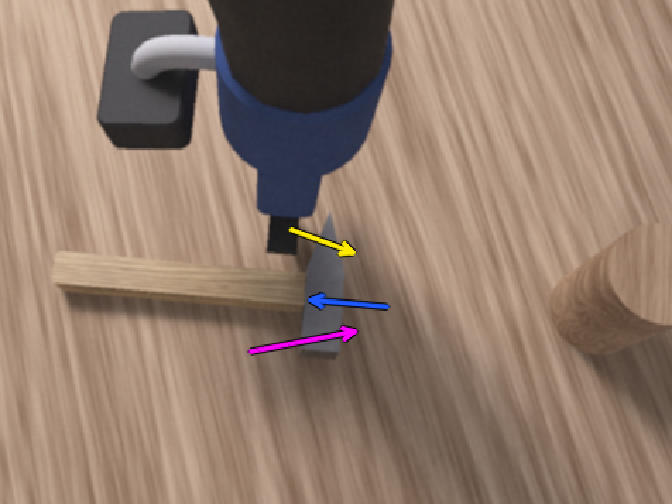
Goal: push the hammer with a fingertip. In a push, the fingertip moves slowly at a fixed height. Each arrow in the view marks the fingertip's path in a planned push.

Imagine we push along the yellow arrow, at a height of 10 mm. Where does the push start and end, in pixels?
From [291, 229] to [352, 252]

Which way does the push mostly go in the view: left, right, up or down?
right

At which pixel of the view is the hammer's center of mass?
[307, 296]

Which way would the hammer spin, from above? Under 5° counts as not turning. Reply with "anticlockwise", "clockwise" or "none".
clockwise
